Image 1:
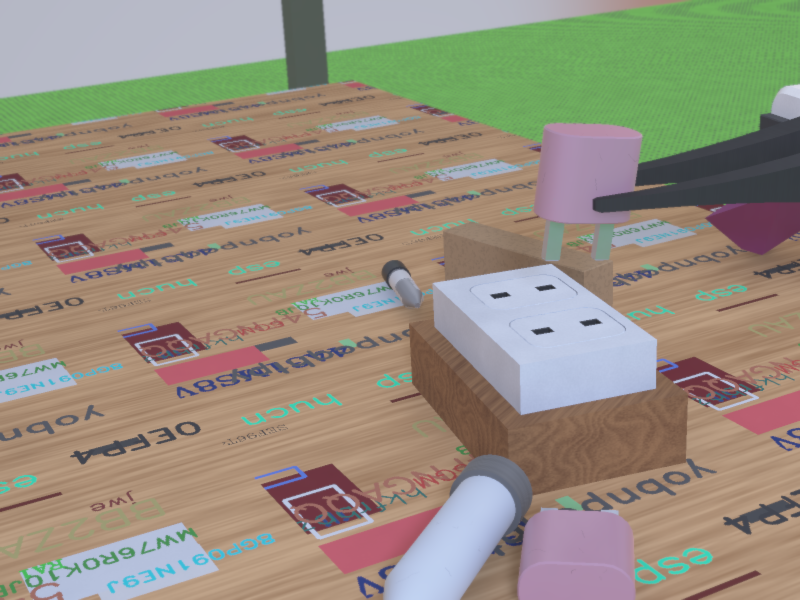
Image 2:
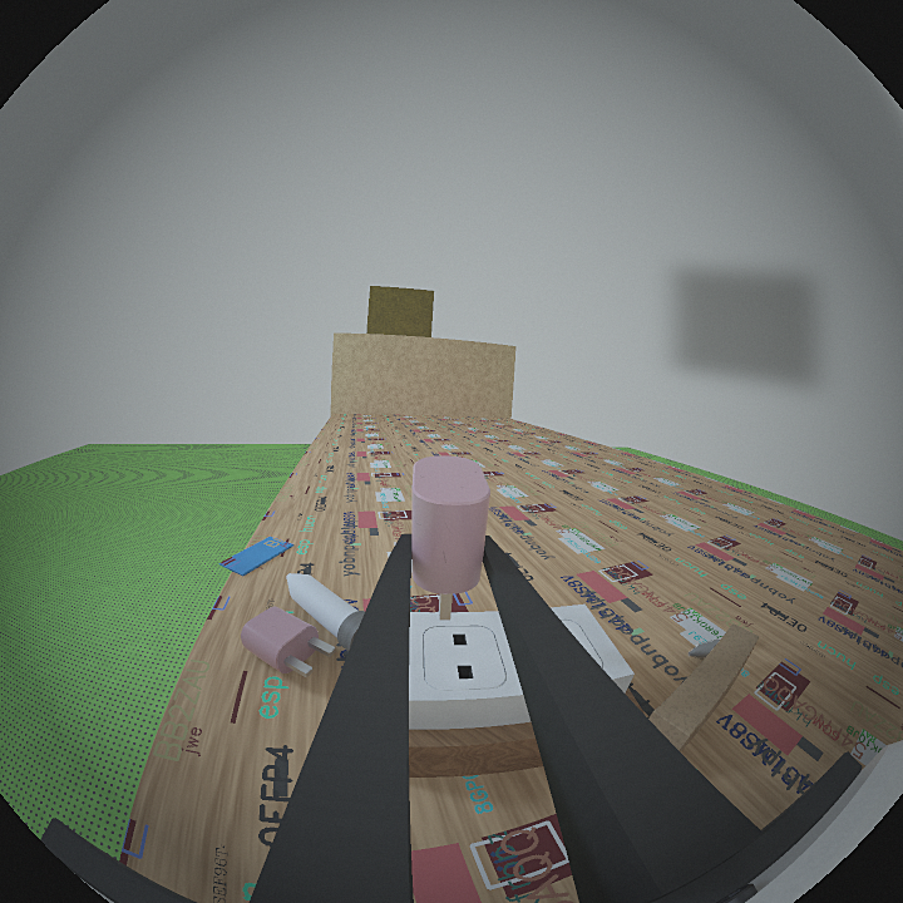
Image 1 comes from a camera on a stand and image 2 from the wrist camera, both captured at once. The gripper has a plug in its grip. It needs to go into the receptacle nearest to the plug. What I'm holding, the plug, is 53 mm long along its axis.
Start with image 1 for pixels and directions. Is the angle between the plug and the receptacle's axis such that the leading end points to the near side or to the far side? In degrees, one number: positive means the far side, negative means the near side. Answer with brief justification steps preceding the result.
If it were straight, the plug would be seen about 71° from end-on
It's seen about 74° from end-on
Its top leans 74 - 71 = 3° to the far side, so its leading end points to the near side
So: -3

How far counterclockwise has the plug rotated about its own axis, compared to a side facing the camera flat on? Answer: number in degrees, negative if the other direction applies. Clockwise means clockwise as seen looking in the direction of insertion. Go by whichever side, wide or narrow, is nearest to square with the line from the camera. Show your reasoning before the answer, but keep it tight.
Across its leading end, its midline runs from [543, 259] to [606, 259]
Square to the camera, that would run from [540, 254] to [610, 264]
So it's rolled about 28° counterclockwise
So: +28

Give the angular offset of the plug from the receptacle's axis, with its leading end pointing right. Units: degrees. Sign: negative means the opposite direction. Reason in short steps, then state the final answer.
Leading end at [575, 259]
50 mm back along its center line: [592, 136]
If it were straight, that would be at [574, 137]
The difference has a component of 17.6 px right
At about 2.61 px/mm, that's 17.6 / 2.61 = 6.7 mm
Its top leans asin(6.7 / 50) = 8° that way, so its leading end points left
So: -8

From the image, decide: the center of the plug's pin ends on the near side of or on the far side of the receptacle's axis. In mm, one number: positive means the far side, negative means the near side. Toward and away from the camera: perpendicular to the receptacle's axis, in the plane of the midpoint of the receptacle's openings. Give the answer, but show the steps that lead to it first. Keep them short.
Image 1: leading end at [575, 259], receptacle at [566, 326]
Image 2: leading end at [442, 595], receptacle at [462, 654]
Let g be the gap along the axis, d the offset away from image 1's camera, and s the offset to the right in image 1
s ≈ 3.5 mm
In image 1 it looks 26.9 mm out along the axis: 0.93 g + 0.38 d = 26.9
In image 2 it looks -10.2 mm across the axis (right is positive): 0.97 d - 0.26 s = -10.2
Solving: g = 32.8 mm, d = -9.6 mm
So: -9.6
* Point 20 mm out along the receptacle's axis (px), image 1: [566, 281]
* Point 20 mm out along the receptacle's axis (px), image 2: [465, 621]
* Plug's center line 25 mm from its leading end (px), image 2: [445, 545]
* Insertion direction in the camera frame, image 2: [-0.06, 0.98, 0.19]
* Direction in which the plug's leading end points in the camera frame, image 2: [-0.05, 0.94, 0.33]
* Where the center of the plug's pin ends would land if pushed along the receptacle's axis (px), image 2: [439, 654]
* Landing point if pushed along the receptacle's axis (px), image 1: [575, 335]

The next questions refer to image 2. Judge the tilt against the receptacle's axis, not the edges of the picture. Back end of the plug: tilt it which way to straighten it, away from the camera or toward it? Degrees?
Away from the camera, 8°

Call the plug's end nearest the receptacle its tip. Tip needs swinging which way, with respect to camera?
Toward the camera.
